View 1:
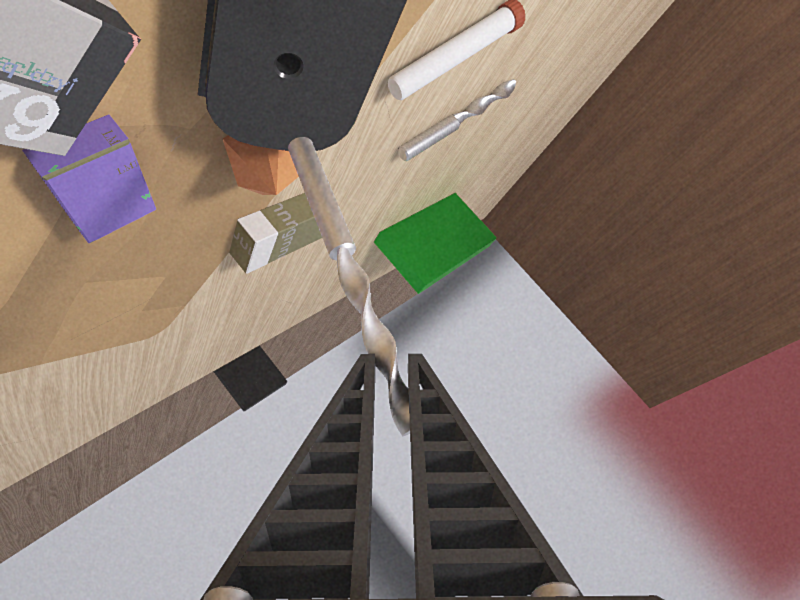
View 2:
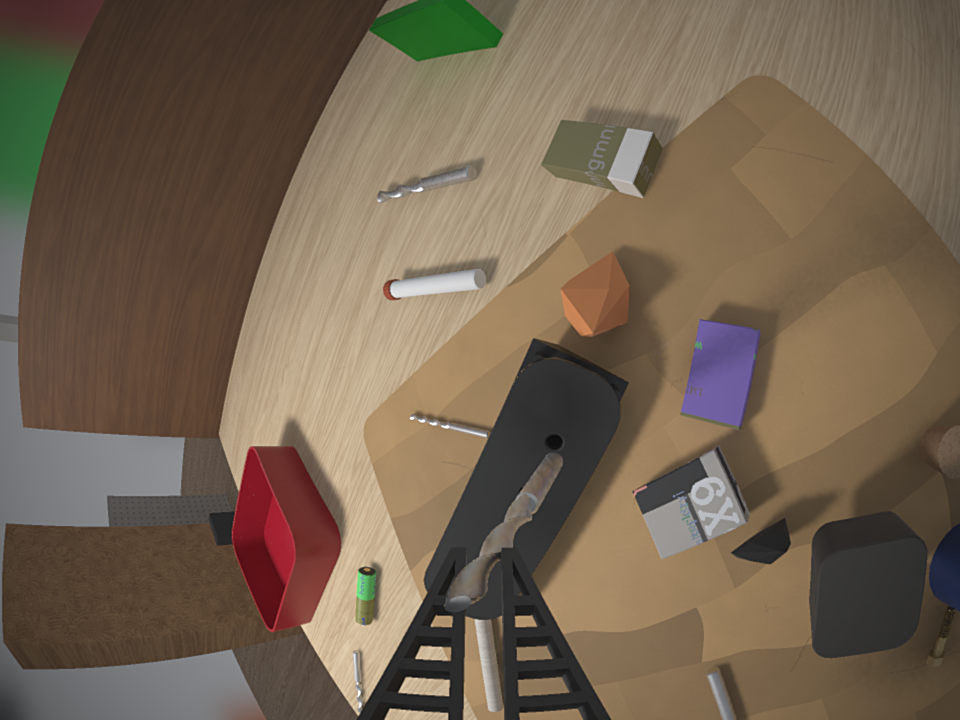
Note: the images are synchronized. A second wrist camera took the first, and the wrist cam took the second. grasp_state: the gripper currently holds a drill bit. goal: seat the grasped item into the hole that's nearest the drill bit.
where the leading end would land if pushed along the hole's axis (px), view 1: (290, 75)
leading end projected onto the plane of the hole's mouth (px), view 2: (555, 435)
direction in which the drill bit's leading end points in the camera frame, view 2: [0.36, -0.10, 0.93]
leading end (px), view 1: (299, 144)
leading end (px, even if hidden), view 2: (554, 460)
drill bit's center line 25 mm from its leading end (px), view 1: (328, 215)
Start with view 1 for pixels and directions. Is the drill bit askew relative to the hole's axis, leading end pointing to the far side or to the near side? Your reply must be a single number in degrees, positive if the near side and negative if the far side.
1
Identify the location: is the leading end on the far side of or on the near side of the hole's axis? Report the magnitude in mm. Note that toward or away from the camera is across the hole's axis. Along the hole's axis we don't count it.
far side, 3.1 mm
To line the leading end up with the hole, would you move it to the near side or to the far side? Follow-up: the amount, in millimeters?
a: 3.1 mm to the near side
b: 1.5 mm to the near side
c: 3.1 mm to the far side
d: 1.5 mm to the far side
a
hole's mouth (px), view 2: (554, 442)
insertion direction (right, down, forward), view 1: [-0.19, -0.87, 0.46]
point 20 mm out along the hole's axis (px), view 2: (553, 460)
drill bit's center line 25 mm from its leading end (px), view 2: (537, 488)
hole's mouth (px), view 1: (288, 66)
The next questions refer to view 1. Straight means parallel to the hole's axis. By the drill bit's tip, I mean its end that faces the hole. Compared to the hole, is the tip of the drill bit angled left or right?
Left.
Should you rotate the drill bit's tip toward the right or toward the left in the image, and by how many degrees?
Toward the right, 11°
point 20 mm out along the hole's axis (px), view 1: (295, 114)
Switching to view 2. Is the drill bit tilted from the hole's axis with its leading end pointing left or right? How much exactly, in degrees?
right, 11 deg
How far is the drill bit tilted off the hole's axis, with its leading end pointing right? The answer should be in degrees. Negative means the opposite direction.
11
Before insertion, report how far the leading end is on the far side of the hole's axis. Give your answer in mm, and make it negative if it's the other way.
-3.1
